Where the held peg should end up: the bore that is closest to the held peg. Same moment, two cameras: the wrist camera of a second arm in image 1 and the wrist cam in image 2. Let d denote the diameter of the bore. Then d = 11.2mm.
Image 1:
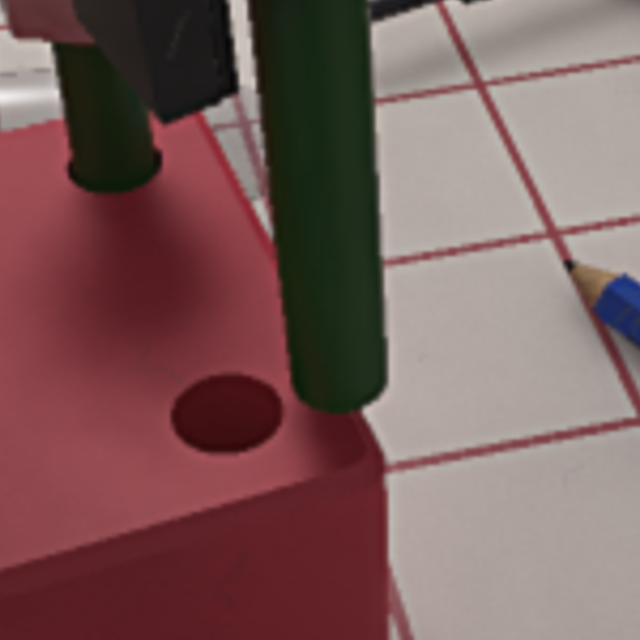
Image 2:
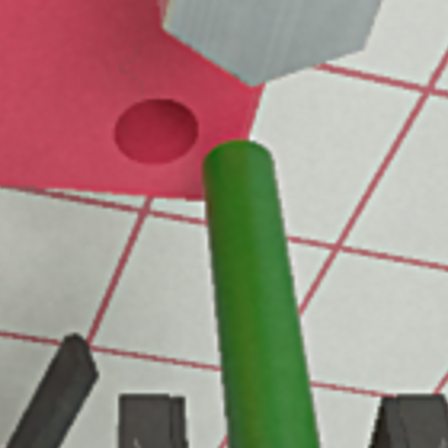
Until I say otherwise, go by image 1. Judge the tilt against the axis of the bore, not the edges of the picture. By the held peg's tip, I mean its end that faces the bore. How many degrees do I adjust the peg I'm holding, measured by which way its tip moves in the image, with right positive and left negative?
-2°
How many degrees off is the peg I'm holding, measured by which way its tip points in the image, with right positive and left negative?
2°
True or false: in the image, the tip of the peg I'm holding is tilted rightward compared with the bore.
True
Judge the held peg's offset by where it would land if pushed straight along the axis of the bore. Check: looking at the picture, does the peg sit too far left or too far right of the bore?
Too far right
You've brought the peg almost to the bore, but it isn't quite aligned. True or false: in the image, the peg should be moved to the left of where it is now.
True
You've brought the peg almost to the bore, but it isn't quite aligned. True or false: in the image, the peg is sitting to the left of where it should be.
False
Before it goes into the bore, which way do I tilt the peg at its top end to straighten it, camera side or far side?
Far side
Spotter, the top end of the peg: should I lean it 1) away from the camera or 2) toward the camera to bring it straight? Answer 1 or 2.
1
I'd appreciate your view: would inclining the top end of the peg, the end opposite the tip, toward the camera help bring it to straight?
No
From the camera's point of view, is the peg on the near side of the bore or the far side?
The far side.
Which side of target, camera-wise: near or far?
Far.
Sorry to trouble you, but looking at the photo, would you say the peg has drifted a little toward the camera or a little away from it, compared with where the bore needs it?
away
